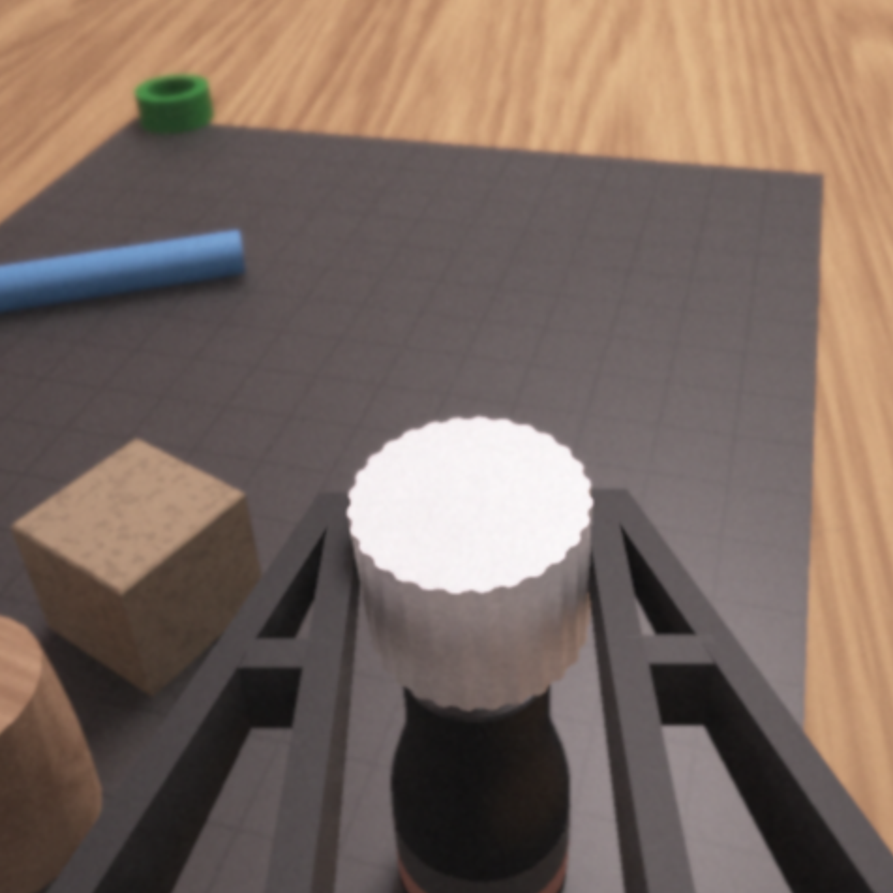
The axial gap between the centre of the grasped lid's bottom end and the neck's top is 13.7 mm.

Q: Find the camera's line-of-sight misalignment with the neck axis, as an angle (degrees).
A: 40°
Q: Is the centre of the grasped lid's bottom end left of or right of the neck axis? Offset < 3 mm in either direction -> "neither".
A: neither
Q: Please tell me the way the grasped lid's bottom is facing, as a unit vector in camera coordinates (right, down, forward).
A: [0.07, 0.77, 0.63]
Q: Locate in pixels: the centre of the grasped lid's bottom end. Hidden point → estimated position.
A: (478, 615)
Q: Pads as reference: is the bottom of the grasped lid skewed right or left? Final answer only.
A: Right
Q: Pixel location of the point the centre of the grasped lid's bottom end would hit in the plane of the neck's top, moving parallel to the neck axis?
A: (481, 697)
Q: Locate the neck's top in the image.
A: (475, 657)
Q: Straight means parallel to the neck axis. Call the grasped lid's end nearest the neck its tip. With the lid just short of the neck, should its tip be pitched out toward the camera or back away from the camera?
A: Out toward the camera
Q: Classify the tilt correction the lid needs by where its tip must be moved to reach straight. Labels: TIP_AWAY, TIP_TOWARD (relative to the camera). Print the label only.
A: TIP_TOWARD
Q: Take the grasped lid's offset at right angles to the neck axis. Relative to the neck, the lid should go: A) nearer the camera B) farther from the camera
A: B
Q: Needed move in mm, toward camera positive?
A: -6 mm
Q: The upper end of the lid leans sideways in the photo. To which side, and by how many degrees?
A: Left, 2°
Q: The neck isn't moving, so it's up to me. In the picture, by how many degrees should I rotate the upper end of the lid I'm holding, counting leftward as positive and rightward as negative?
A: -2°
